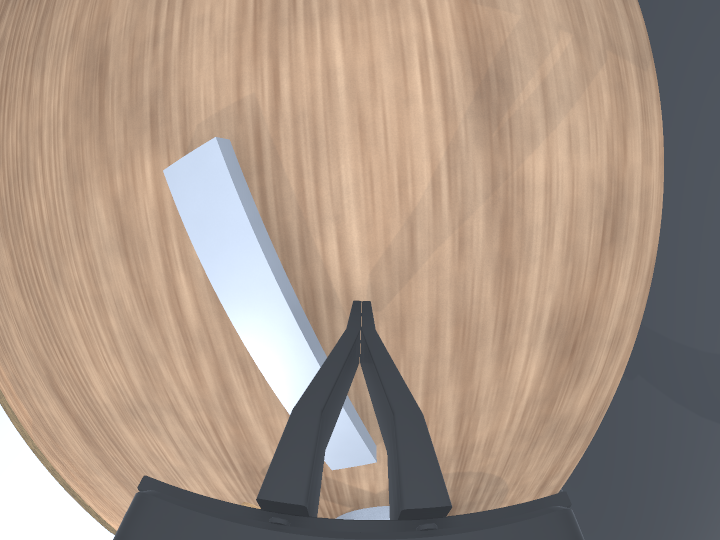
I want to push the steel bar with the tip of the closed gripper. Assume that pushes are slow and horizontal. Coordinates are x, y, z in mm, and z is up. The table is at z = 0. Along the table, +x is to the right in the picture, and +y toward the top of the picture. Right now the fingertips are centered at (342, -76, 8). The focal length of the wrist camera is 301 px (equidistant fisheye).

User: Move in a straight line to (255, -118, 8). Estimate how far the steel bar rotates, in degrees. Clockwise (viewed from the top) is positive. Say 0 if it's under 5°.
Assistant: 23

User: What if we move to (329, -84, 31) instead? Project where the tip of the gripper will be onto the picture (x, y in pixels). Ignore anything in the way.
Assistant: (333, 351)
